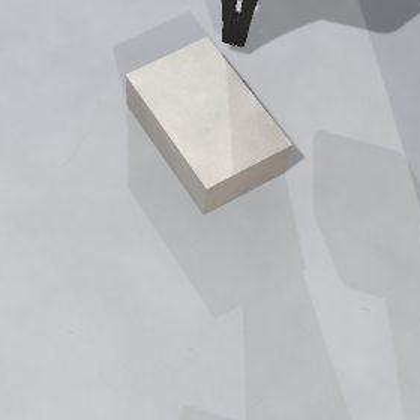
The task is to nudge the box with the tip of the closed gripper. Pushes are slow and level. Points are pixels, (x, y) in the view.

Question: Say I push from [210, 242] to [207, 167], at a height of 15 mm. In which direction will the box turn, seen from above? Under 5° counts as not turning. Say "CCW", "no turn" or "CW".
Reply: no turn
